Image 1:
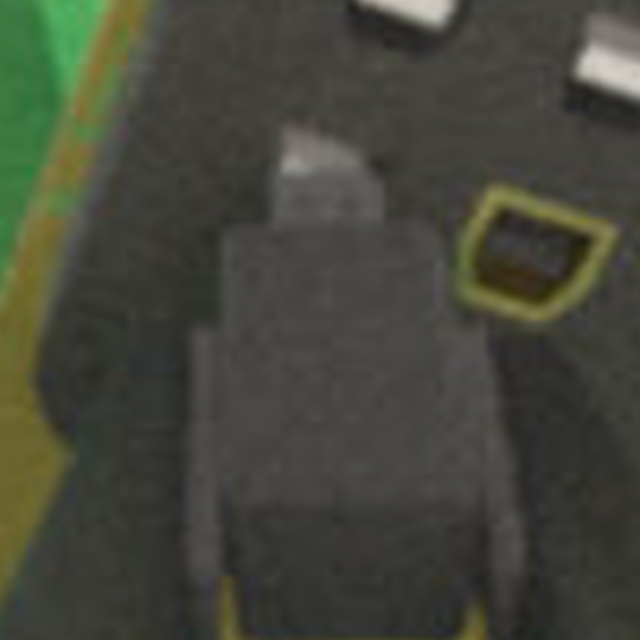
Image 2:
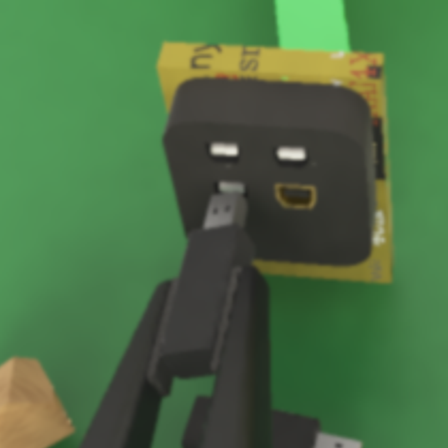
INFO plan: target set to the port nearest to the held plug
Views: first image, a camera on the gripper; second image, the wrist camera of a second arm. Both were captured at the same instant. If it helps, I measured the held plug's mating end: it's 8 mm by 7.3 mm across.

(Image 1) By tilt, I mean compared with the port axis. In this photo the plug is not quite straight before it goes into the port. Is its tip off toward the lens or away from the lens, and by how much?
Away from the lens, 4°
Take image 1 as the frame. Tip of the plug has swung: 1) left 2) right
1
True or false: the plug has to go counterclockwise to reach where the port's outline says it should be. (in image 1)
False.
